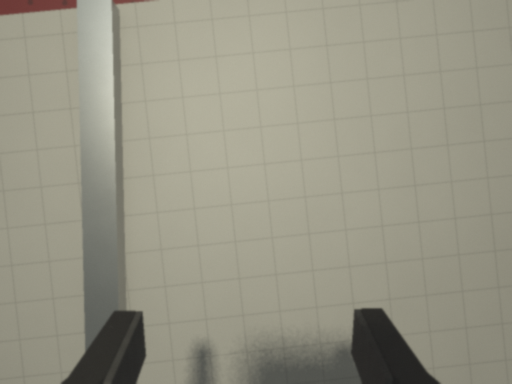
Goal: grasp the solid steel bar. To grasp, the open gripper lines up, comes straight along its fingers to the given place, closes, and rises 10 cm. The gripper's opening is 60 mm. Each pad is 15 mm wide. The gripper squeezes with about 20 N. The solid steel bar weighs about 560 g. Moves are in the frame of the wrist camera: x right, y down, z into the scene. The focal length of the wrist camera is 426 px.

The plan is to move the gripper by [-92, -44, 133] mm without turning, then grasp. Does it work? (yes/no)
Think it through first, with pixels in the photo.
Open fingertips: [49, 186] and [149, 185]
Their height above the table: 10 mm
Way in: clear.
The fingers overlap it by 8 mm from their tips.
Width at the pads: 20 mm
Once gripped, the pads press on it head-on.
Weight: about 560 g
Center of mass: [103, 189]
The pads can hold that.
Answer: yes
